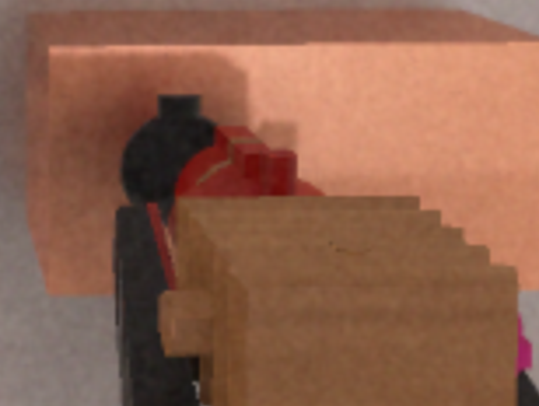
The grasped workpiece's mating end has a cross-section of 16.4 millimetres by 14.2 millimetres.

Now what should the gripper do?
Shift the grasped workpiece 3.8 mm left. Then slide it straight in.
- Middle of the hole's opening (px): (179, 169)
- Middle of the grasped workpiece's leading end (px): (228, 195)
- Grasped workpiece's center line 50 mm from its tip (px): (371, 363)
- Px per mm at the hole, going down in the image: 7.0
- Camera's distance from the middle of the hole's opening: 18.0 cm
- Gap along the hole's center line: 12.0 mm
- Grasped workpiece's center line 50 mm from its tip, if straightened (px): (371, 363)
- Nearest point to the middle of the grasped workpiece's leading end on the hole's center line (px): (199, 195)
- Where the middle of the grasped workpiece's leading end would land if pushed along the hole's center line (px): (206, 169)
